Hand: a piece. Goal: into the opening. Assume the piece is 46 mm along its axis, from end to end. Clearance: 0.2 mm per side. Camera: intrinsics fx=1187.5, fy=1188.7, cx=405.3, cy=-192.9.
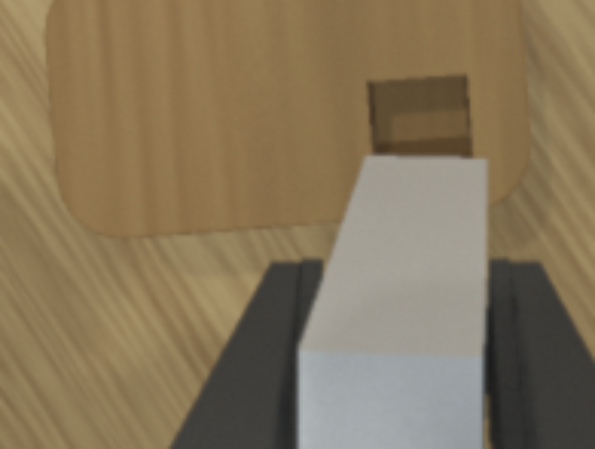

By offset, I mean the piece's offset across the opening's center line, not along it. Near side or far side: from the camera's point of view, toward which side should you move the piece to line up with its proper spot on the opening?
Near side

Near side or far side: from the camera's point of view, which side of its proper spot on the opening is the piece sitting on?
Far side

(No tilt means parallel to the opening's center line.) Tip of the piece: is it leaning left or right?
Right.

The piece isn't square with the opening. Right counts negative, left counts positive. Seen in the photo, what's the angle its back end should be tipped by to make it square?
-4.3°

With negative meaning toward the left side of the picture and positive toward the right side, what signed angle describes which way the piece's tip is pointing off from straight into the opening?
+4.3°

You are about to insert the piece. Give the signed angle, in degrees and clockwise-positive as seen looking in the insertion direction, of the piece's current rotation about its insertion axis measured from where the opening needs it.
+4.5°

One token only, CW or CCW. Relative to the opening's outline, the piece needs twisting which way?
CCW

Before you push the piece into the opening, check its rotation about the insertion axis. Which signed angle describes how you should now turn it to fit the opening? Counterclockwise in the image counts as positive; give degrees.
+4.5°
